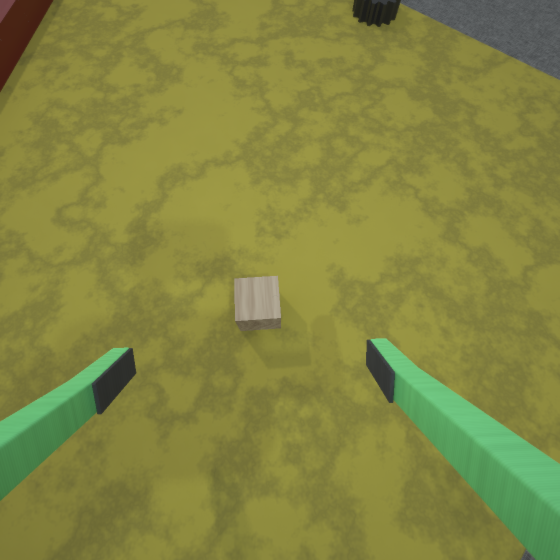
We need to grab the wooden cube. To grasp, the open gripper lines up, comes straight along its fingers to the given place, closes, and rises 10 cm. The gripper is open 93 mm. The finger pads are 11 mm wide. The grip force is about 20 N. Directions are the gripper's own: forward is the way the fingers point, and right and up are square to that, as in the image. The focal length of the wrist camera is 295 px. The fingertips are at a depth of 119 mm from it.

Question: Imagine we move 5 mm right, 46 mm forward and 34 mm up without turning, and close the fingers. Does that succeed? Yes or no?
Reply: No
